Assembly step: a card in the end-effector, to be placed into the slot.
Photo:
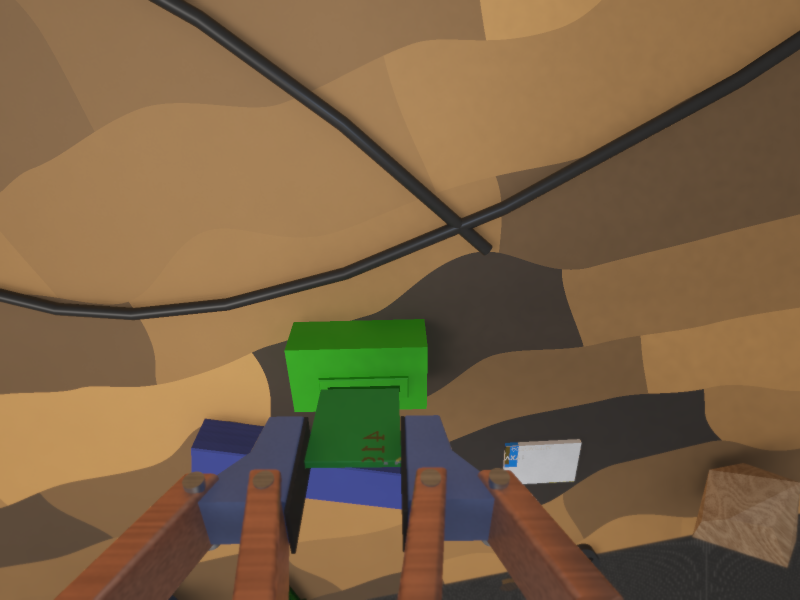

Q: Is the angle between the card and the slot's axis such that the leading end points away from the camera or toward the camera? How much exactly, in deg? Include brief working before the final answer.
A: If it were straight, the card would be seen about 41° from end-on
It's seen about 34° from end-on
Its rear end leans 41 - 34 = 7° toward the camera, so its leading end points away from the camera
Answer: Away, 7°
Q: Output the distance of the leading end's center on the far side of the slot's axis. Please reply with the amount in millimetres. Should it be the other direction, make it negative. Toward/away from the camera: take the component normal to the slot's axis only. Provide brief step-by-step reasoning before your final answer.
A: Leading end at [360, 391], slot at [364, 389]
Gap along the axis ≈ 12.9 mm
Pushed straight in, it lands at [362, 365]
Its miss has a component of 23.8 px toward the camera
Scale that way ≈ 2.33 px/mm
Offset = 23.8 / 2.33 = 10.2 mm
Answer: -10.2
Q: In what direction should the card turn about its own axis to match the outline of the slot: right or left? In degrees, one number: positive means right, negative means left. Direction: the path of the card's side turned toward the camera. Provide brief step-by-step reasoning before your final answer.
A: Across its leading end, its midline runs from [321, 391] to [398, 391]
Matched to the slot, that would run from [321, 392] to [398, 390]
So it's rolled about 1° right
Answer: -1
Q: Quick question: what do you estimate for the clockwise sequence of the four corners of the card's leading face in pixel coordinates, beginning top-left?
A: [320, 389], [398, 388], [398, 393], [321, 394]
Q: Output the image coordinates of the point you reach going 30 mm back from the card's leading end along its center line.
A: [353, 459]
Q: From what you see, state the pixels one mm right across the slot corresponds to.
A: 2.9
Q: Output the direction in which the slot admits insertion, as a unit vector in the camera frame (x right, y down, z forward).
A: [-0.02, -0.50, 0.87]
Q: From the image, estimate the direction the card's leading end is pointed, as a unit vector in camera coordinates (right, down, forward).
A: [-0.02, -0.40, 0.92]
